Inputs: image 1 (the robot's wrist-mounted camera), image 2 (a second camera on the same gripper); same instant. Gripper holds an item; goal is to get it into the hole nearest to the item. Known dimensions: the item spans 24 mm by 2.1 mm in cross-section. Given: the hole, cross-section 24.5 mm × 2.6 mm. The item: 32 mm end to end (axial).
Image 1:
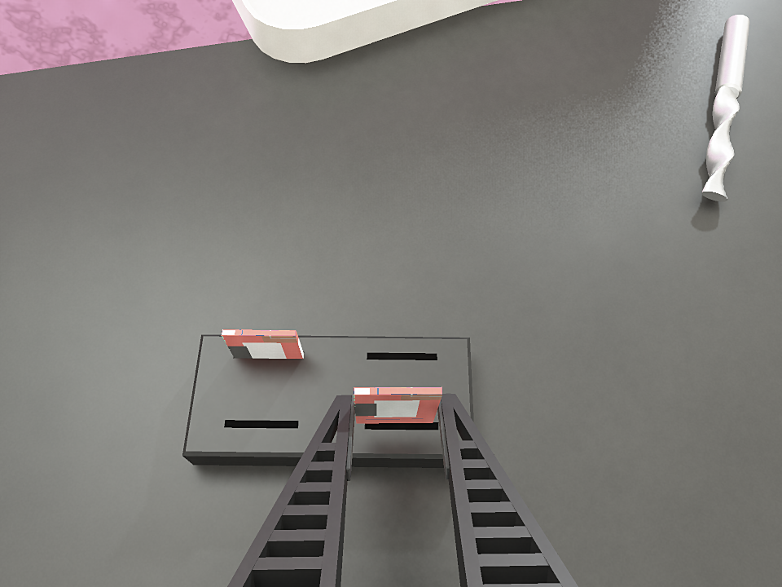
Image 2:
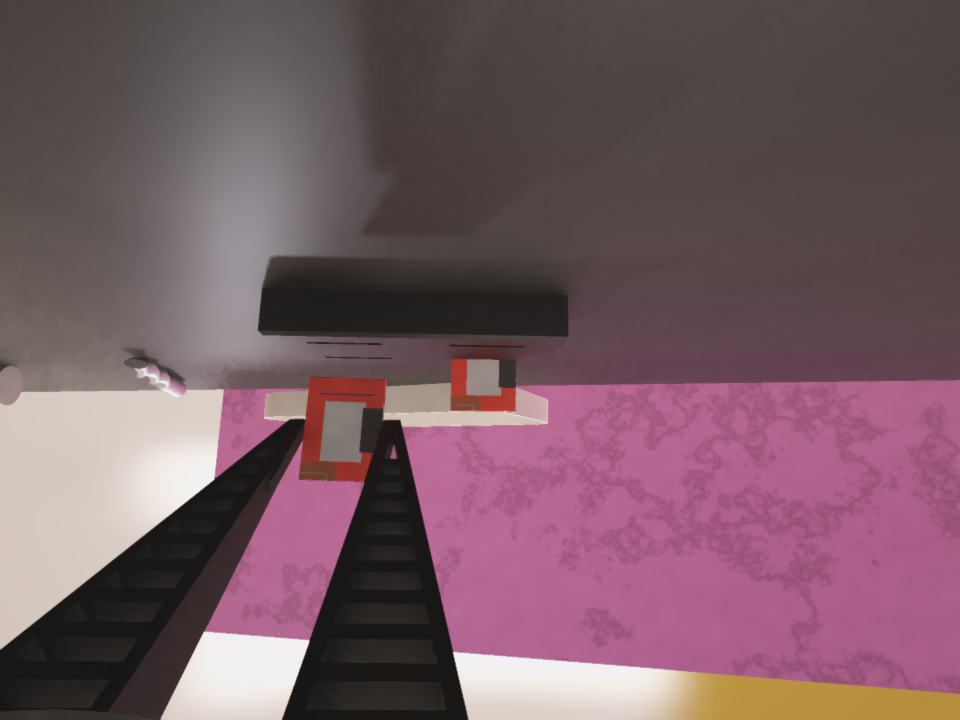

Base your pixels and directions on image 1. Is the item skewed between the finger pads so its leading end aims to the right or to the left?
Left
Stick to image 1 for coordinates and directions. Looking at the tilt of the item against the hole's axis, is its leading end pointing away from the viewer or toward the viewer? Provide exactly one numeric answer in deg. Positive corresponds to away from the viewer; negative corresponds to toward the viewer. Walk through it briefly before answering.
If it were straight, the item would be seen about 16° from end-on
It's seen about 14° from end-on
Its tail end leans 16 - 14 = 2° toward the viewer, so its leading end points away from the viewer
=> 2
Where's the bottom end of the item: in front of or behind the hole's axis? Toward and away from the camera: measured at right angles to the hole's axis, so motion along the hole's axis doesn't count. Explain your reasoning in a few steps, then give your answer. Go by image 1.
Image 1: leading end at [394, 420], hole at [401, 425]
Image 2: leading end at [348, 378], hole at [344, 343]
Let g be the gap along the axis, d the offset away from image 1's camera, and s the offset to the right in image 1
s ≈ -2.3 mm
In image 1 it looks 1.7 mm out along the axis: 0.27 g + 0.96 d + 0.02 s = 1.7
In image 2 it looks 11.0 mm out along the axis: 0.98 g + 0.21 d + 0.04 s = 11.0
Solving: g = 11.6 mm, d = -1.5 mm
=> In front
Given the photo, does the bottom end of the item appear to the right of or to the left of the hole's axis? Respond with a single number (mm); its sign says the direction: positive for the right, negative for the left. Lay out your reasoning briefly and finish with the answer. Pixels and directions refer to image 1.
Leading end at [394, 420], hole at [401, 425]
Gap along the axis ≈ 11.7 mm
Pushed straight in, it lands at [394, 430]
Its miss has a component of 7.1 px to the left
Scale that way ≈ 3.02 px/mm
Offset = 7.1 / 3.02 = 2.4 mm
=> -2.4
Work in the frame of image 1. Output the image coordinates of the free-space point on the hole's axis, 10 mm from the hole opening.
[402, 417]
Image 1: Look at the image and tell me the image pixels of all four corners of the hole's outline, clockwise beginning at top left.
[364, 421], [438, 422], [438, 430], [364, 429]
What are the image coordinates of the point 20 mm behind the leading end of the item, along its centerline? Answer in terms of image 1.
[396, 402]
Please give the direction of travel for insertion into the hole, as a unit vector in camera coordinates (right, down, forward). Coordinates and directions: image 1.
[0.00, 0.46, 0.89]
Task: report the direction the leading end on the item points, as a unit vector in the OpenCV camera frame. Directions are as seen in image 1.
[-0.02, 0.42, 0.91]
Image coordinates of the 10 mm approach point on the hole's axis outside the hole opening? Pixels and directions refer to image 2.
[342, 373]
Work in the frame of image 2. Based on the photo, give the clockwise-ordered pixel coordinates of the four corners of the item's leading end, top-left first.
[310, 376], [385, 379], [386, 380], [312, 377]
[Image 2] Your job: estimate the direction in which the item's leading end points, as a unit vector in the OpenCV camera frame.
[0.03, -0.97, 0.23]
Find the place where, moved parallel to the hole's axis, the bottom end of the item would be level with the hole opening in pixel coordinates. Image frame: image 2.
[350, 342]
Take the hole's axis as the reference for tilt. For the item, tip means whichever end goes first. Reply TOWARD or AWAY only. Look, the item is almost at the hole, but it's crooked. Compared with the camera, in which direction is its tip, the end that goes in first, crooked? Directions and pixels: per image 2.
AWAY
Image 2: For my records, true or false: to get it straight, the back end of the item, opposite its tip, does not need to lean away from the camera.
False
